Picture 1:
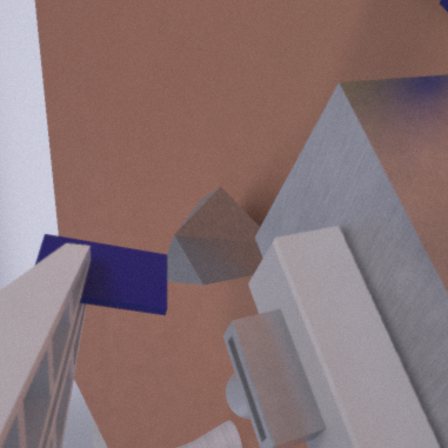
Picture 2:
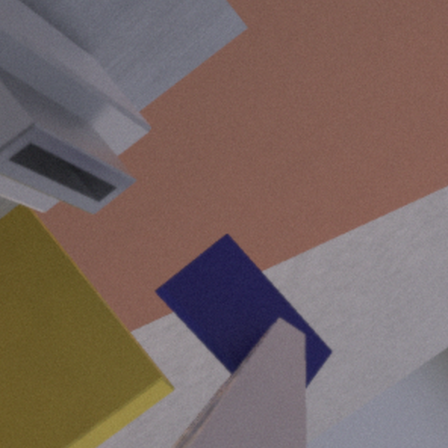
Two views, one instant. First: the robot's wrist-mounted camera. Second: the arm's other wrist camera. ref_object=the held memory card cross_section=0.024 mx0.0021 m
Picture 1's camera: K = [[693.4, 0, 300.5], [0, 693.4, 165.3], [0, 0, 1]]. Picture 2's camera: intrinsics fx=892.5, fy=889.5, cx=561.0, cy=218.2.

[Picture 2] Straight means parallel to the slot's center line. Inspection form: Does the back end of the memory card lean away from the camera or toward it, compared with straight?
The back end leans 21.7° away from the camera.

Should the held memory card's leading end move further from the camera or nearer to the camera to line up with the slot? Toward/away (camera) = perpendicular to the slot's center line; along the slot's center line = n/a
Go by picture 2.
nearer

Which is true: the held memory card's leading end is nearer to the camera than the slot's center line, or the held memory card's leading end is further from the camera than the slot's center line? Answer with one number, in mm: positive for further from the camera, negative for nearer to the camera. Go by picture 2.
30.3

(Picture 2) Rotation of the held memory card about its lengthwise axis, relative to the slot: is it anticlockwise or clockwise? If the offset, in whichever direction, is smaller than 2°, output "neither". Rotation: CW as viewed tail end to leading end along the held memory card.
anticlockwise

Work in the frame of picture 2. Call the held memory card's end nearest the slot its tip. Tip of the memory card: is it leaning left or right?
Left.

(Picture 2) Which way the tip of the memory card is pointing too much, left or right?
It points too much to the left.
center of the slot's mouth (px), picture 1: x=246, y=387
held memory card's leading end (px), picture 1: x=166, y=283
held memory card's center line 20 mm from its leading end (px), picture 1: x=86, y=270
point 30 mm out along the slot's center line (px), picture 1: x=122, y=423
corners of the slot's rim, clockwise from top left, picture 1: x=231, y=335, x=266, y=437, x=261, y=442, x=227, y=341
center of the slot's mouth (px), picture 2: x=67, y=174
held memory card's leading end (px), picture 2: x=193, y=260
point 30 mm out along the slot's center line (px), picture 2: x=185, y=320
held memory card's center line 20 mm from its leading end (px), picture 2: x=265, y=339
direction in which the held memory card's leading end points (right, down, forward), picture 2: [-0.60, -0.77, -0.22]
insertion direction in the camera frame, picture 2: [-0.67, -0.73, 0.15]
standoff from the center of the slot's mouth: 11.1 mm
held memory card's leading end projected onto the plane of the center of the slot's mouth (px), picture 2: x=157, y=216
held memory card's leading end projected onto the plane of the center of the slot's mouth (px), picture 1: x=207, y=275

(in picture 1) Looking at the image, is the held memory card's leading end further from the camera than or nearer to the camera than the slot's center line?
further

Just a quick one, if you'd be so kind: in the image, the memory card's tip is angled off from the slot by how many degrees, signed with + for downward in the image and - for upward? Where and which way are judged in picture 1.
+21.1°

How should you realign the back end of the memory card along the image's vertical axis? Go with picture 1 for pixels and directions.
Tilt it down
